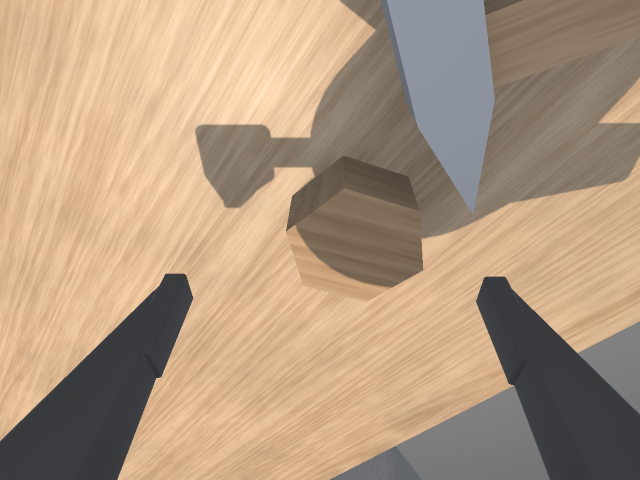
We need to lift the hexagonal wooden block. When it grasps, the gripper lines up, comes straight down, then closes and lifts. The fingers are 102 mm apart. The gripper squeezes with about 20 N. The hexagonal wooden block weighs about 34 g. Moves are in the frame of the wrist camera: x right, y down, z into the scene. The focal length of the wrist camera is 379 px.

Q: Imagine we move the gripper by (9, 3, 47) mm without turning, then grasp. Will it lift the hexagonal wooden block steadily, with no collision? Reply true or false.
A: false

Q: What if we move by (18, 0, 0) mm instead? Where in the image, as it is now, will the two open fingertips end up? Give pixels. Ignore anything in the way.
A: (240, 286) and (531, 289)

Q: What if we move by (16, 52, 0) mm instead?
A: (234, 431) and (525, 438)

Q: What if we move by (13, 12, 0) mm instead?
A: (227, 321) and (517, 325)

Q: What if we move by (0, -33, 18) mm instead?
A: (205, 199) and (460, 200)

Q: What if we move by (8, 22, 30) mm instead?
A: (231, 328) and (467, 331)

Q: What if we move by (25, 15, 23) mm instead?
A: (267, 315) and (515, 318)
